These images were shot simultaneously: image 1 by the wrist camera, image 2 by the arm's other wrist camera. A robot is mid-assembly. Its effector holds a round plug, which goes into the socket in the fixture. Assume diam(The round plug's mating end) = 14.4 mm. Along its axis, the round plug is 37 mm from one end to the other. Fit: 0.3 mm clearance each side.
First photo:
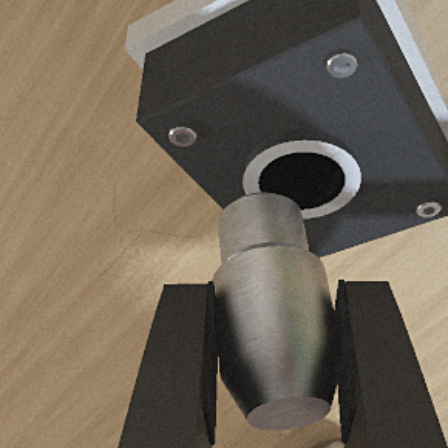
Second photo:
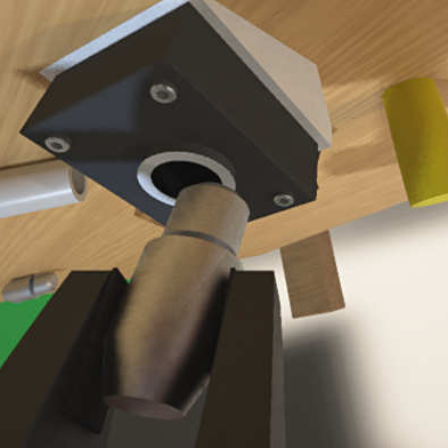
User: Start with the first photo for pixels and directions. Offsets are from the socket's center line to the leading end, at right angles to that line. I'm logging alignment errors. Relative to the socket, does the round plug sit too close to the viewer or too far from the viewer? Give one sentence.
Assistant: It sits too far from the viewer.
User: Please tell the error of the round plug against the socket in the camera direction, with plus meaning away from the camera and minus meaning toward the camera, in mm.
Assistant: +1 mm
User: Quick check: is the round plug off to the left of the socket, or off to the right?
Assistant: It's off to the left.
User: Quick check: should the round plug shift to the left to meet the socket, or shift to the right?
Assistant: It should shift to the right.
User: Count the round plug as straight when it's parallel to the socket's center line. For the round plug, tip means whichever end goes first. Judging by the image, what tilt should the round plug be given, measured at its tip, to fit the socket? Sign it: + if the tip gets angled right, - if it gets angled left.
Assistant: 6.3°
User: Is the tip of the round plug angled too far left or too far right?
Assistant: Too far left
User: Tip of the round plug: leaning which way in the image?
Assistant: Left
